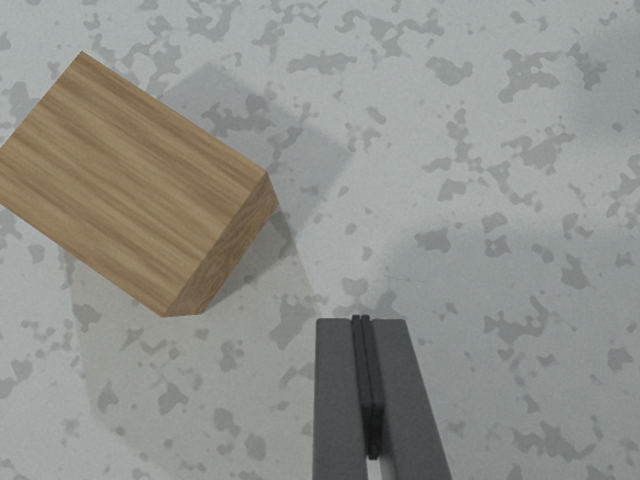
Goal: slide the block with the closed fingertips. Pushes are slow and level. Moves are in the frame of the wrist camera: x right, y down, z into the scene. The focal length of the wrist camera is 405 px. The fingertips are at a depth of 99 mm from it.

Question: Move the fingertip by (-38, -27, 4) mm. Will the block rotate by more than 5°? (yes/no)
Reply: no

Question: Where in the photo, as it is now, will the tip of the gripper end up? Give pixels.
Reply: (208, 228)
